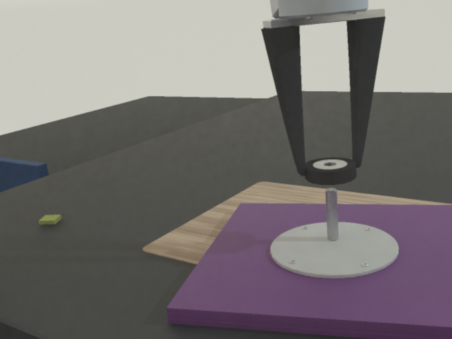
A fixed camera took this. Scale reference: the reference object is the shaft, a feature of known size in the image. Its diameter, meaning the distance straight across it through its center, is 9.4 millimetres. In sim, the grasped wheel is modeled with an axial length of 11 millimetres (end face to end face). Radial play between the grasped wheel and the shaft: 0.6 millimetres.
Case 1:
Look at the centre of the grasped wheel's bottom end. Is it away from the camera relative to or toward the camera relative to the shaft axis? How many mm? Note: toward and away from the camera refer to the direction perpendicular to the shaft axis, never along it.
Unclear from this view: probably between 7.0 mm toward and 4.0 mm away. I'd look again from closer, or from another side.
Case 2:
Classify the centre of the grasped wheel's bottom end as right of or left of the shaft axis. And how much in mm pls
0.0 mm
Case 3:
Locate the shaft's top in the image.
(331, 189)
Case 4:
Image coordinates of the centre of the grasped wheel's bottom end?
(330, 177)
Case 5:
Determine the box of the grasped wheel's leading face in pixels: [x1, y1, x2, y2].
[304, 169, 356, 185]
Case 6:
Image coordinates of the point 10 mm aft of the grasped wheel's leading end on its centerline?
(330, 165)
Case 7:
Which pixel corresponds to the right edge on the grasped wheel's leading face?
(356, 176)
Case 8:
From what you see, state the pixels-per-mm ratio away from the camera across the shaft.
0.4
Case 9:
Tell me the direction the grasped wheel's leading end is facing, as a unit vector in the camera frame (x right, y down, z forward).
[0.09, 0.96, 0.28]
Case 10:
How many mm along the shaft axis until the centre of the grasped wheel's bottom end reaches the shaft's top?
10.4 mm
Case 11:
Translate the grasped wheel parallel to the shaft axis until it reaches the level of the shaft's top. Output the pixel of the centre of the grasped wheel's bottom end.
(331, 189)
